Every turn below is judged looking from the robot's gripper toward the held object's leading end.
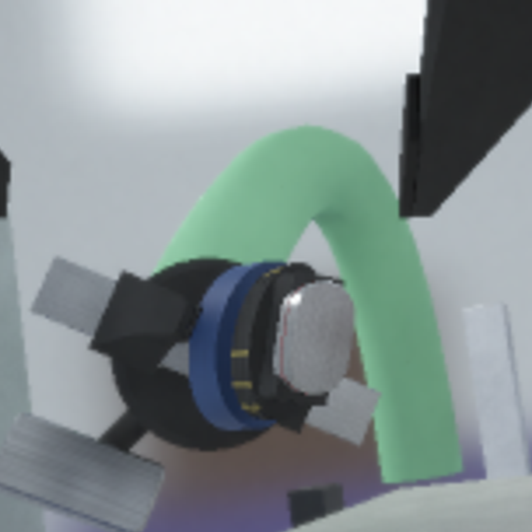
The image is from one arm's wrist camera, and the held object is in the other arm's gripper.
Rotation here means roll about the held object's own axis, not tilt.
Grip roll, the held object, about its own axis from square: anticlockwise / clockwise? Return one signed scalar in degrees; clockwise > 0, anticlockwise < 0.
14

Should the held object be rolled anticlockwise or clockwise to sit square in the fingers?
anticlockwise
